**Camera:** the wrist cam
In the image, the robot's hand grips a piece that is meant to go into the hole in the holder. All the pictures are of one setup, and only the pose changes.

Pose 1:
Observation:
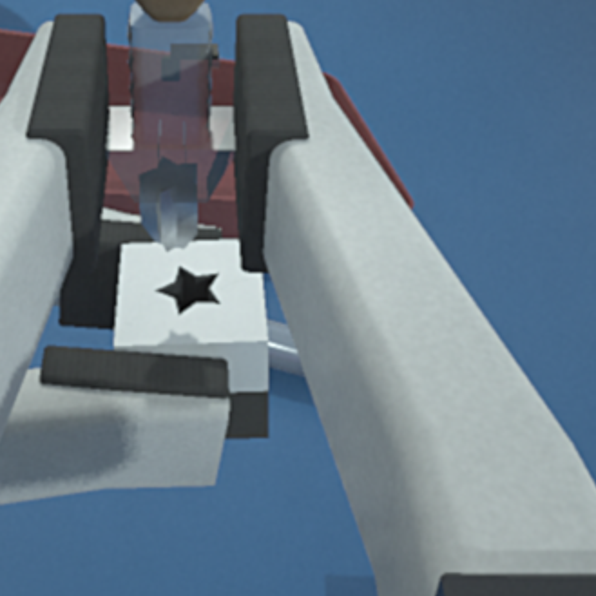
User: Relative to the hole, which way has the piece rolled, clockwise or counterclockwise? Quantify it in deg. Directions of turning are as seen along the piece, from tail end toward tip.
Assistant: 0 degrees

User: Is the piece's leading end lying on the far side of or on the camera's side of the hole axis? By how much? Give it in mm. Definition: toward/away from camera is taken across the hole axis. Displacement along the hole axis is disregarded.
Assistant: Camera's side, 0.4 mm

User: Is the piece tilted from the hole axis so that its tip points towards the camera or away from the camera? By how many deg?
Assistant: 0 degrees

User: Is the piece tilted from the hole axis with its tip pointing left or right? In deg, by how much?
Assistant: Left, 3 degrees

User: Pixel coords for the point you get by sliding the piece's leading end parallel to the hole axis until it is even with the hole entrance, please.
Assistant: (176, 292)

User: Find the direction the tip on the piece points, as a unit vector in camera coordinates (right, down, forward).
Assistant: [0.00, 0.83, 0.55]

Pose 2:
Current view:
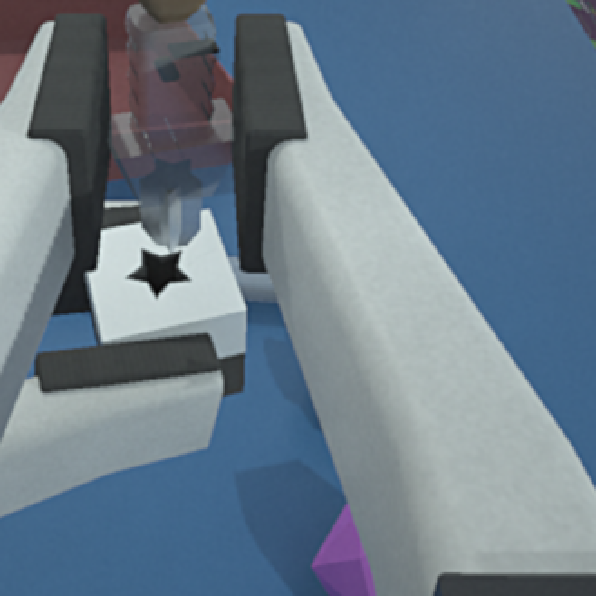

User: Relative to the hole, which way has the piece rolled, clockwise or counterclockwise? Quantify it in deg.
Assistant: Counterclockwise, 1 degree

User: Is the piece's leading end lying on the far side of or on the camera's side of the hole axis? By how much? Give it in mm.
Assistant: Camera's side, 4.5 mm

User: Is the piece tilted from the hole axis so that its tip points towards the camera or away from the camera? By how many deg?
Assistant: Towards, 6 degrees

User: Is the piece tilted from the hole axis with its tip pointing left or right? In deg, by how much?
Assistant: Left, 2 degrees

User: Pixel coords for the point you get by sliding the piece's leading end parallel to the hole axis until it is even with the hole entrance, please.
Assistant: (174, 291)

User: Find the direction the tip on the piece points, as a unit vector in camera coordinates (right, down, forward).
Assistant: [0.00, 0.83, 0.55]

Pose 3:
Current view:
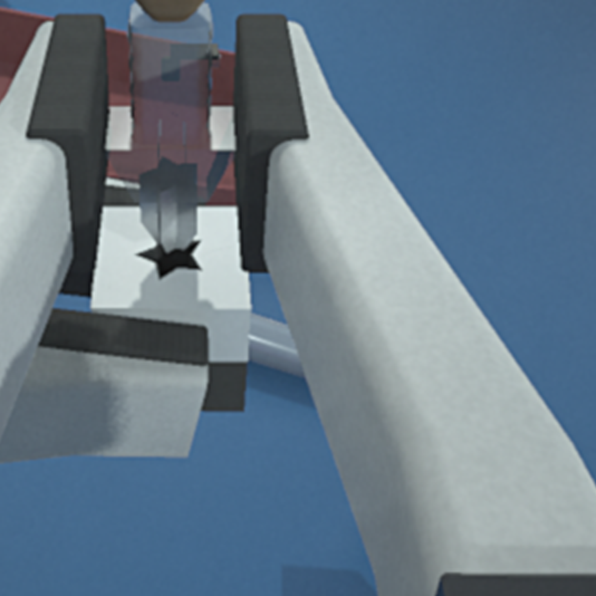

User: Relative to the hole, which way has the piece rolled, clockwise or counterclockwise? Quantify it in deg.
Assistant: 0 degrees

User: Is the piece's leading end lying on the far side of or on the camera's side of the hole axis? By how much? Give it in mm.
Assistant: 0.0 mm

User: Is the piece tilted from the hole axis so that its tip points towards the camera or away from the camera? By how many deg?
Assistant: 0 degrees

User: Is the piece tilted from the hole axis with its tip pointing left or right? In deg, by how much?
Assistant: 0 degrees

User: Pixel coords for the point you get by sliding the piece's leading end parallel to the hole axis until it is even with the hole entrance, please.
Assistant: (171, 254)

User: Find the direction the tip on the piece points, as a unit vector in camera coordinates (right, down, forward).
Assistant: [0.00, 0.83, 0.55]

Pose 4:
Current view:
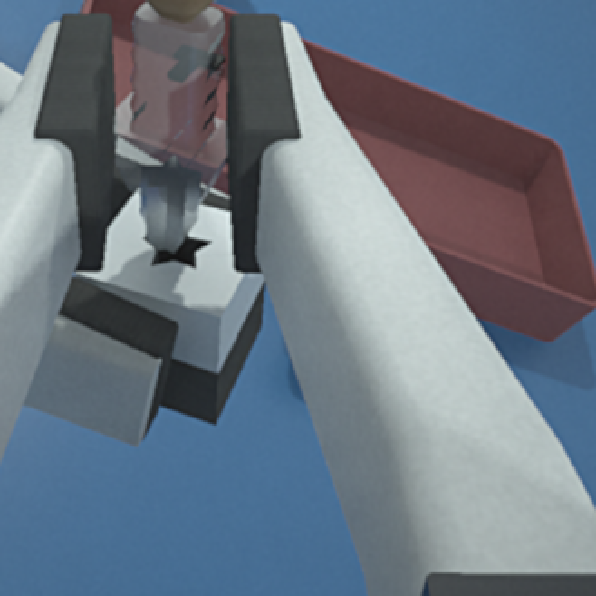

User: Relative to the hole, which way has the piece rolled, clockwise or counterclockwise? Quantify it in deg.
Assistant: Clockwise, 3 degrees

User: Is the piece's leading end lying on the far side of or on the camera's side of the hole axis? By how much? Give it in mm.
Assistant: Camera's side, 0.5 mm

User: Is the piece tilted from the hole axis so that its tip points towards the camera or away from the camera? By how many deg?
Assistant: Away, 1 degree

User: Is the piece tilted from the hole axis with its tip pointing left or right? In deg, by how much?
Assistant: Left, 2 degrees

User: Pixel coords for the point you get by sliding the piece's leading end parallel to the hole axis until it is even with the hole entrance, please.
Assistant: (166, 249)

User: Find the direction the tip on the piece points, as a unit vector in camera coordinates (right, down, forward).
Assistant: [-0.05, 0.84, 0.55]

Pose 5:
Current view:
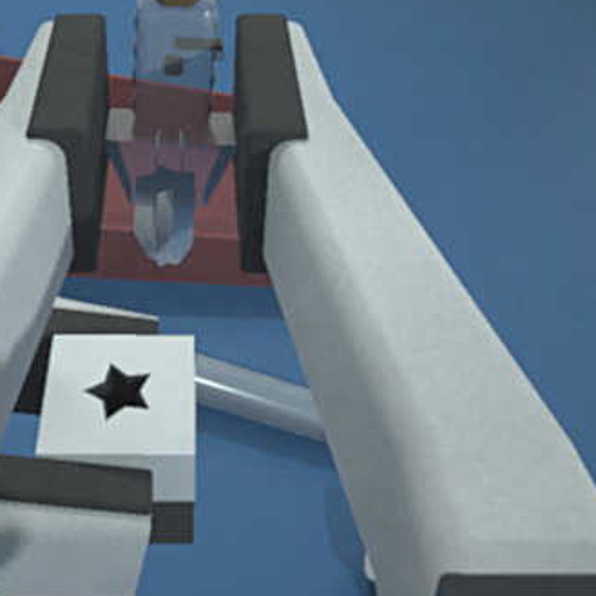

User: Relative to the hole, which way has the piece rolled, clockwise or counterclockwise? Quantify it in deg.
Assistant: 0 degrees

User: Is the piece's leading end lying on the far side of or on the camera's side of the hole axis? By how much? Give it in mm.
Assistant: Far side, 6.3 mm

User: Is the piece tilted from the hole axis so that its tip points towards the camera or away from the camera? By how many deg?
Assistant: Towards, 10 degrees

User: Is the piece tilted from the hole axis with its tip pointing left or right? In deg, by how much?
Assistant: Left, 3 degrees

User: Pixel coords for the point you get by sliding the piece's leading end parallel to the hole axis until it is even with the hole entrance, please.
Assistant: (166, 357)

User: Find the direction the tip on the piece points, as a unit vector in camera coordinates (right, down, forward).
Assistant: [-0.05, 0.92, 0.40]

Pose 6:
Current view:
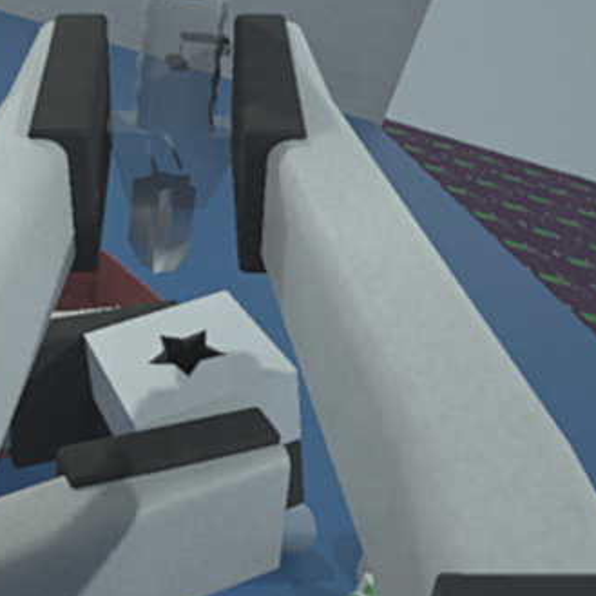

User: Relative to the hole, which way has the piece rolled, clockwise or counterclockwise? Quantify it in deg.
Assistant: Clockwise, 14 degrees

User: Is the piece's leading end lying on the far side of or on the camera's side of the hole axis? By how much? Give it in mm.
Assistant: Far side, 7.1 mm

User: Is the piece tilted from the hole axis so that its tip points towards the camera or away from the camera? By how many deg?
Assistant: Towards, 5 degrees

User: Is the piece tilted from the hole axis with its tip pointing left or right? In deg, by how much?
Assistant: Left, 12 degrees

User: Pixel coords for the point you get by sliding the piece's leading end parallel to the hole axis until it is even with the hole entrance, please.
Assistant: (164, 325)

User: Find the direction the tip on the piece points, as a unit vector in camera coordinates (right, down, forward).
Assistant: [-0.10, 0.96, 0.26]

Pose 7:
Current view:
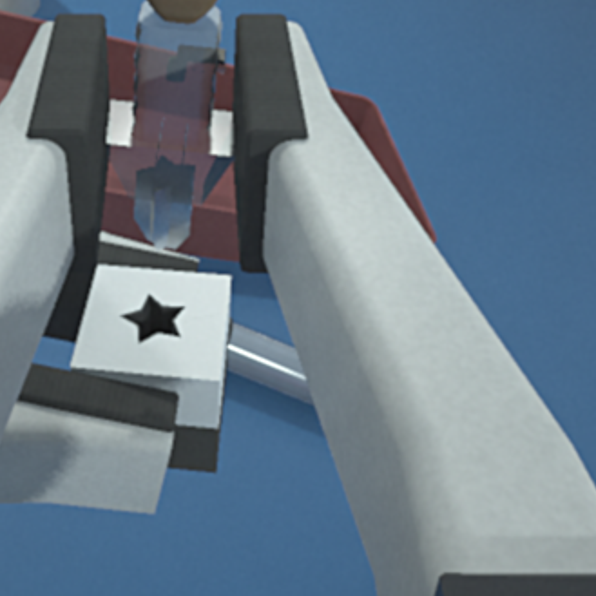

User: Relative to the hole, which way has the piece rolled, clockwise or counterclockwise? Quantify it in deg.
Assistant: Counterclockwise, 2 degrees

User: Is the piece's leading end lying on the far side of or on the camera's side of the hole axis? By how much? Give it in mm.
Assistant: Far side, 0.4 mm

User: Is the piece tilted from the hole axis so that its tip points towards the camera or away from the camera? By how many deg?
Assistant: Away, 1 degree

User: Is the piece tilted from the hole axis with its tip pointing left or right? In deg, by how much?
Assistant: Left, 4 degrees

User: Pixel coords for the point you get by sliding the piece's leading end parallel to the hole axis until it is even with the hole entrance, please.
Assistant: (164, 316)

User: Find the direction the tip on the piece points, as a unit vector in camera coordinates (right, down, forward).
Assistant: [-0.06, 0.83, 0.56]
